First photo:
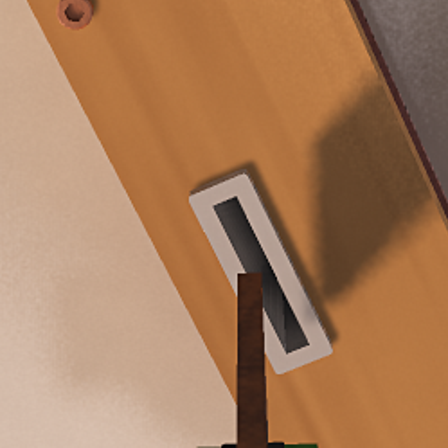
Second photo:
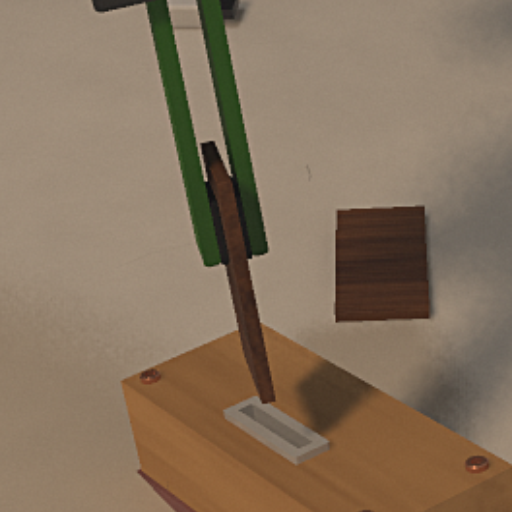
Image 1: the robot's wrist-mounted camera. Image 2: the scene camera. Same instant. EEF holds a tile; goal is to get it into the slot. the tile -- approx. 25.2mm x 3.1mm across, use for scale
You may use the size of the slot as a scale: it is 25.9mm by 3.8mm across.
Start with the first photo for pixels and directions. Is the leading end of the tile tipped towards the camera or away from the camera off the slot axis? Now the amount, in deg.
0 deg
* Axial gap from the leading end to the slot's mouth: 14.8 mm
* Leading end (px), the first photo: (253, 357)
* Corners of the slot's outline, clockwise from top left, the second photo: (238, 409), (252, 403), (312, 442), (298, 448)
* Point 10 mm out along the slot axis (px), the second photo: (266, 386)
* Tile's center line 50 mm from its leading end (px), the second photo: (216, 169)

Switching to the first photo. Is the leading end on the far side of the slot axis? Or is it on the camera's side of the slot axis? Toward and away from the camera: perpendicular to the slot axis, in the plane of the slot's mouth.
Far side
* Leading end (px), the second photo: (259, 377)
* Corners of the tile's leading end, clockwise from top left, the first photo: (237, 272), (261, 271), (268, 439), (245, 440)
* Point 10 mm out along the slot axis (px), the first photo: (262, 310)

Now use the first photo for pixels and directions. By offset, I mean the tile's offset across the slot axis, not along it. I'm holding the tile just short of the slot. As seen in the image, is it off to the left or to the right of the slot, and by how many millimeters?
To the left, 1.4 mm
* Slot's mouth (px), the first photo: (261, 276)
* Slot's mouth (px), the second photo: (274, 425)
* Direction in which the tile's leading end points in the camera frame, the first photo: [0.00, -0.27, 0.96]

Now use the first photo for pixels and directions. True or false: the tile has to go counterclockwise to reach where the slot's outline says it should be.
True.
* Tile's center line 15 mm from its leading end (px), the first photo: (254, 423)
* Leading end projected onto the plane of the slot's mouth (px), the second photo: (271, 436)
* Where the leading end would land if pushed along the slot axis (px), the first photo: (252, 303)

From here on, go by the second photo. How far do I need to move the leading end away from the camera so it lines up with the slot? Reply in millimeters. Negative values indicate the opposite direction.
+4.4

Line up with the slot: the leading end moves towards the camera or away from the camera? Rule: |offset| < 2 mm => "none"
Away

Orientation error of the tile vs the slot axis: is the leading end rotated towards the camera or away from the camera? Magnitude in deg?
0 deg
